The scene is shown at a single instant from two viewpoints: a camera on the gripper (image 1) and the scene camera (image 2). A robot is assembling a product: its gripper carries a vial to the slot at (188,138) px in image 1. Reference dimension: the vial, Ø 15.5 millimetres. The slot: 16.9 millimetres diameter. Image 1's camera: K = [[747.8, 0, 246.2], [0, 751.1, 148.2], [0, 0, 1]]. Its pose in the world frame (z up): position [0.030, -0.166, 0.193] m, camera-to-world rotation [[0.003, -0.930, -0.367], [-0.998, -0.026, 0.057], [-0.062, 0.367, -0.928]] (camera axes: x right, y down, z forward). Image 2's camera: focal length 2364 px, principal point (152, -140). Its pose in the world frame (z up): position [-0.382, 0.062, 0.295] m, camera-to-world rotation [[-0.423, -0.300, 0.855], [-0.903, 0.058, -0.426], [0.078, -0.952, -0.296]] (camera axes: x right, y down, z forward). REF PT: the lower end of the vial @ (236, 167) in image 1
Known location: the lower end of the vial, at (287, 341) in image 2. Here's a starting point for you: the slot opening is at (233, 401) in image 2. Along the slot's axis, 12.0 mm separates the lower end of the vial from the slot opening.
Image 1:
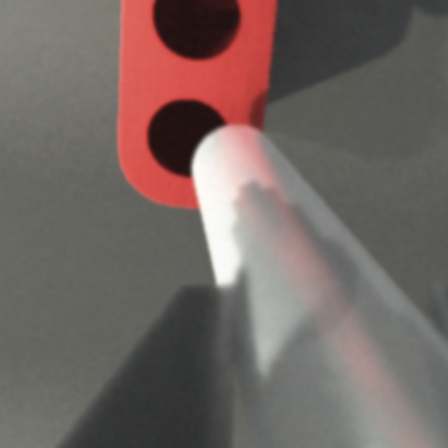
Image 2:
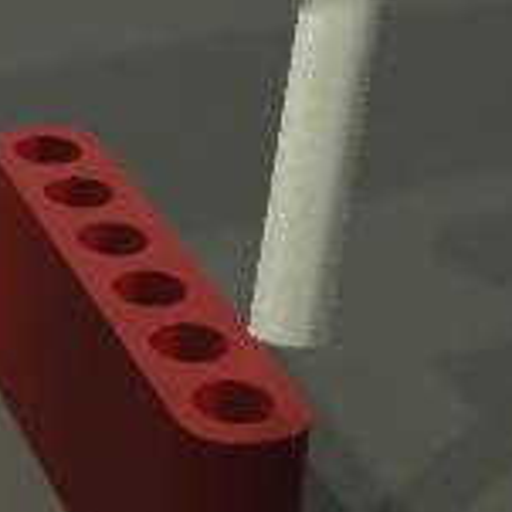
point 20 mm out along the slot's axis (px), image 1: (172, 180)
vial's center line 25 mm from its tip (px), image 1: (253, 201)
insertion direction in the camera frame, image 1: [0.06, -0.37, 0.93]
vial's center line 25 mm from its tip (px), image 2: (306, 217)
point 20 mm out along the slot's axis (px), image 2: (242, 311)
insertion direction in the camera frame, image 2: [-0.08, 0.95, 0.30]
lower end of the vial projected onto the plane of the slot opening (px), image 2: (281, 395)
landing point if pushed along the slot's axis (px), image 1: (240, 143)
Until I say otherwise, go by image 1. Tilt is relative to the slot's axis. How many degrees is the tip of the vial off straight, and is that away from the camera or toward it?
13.6°, away from the camera
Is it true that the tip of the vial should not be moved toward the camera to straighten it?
No
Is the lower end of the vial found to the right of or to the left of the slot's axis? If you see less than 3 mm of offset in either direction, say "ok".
right
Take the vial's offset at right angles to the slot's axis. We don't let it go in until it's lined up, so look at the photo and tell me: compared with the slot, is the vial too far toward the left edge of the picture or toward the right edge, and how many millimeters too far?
Toward the right edge, 10.2 mm
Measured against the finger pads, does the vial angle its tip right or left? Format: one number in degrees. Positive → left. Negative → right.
6.7
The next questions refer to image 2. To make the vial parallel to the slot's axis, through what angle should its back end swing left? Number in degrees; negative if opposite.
3.0
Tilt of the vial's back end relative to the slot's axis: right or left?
right
